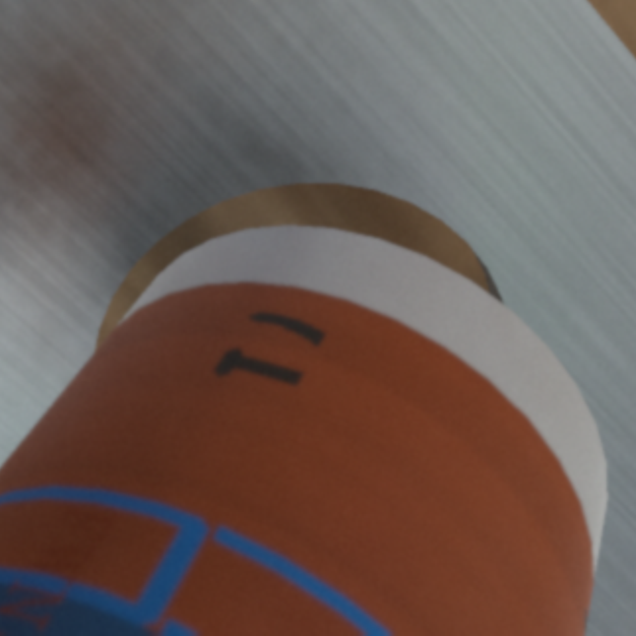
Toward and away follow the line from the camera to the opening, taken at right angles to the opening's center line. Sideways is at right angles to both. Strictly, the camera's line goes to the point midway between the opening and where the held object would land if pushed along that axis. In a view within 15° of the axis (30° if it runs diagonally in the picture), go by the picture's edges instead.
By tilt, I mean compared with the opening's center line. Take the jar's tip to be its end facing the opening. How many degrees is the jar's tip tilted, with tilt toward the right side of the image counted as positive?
30.6°

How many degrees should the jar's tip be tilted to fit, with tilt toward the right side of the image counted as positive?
-30.6°

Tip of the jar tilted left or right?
Right

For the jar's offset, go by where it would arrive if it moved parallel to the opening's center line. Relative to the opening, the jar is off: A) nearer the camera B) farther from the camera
A

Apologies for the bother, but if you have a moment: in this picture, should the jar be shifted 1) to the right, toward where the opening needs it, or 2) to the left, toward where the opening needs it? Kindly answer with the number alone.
2

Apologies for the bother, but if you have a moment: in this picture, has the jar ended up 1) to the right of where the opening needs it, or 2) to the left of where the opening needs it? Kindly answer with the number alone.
1
